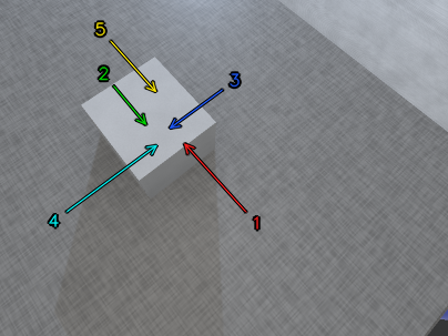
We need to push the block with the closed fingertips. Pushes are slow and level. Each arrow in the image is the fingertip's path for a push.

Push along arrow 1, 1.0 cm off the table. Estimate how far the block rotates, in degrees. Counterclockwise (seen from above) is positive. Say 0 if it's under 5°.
12
